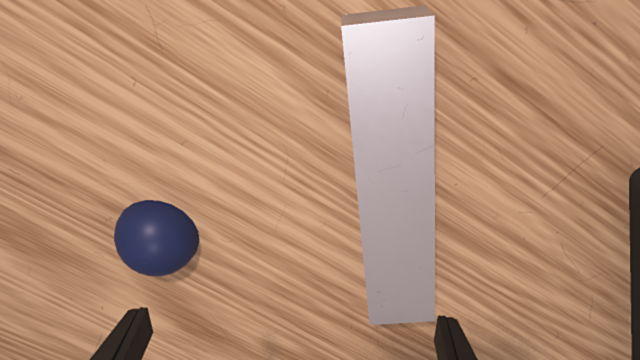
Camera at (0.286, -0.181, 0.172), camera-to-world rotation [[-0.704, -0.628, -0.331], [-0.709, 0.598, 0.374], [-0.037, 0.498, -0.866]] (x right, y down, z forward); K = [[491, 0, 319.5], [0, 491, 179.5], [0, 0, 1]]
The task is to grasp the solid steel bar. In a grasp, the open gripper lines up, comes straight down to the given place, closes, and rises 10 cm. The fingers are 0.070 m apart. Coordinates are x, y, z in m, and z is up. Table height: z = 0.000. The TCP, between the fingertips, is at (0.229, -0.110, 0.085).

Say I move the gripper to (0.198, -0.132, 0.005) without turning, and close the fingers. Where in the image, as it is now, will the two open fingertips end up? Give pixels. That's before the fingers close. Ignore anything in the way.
(315, 182) and (495, 185)

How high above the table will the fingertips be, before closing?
0.005 m

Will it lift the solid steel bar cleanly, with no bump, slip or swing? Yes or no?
Yes

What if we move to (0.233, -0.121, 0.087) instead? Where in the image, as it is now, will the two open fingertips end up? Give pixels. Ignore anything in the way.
(163, 291) and (464, 299)

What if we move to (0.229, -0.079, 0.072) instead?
(104, 337) and (341, 344)
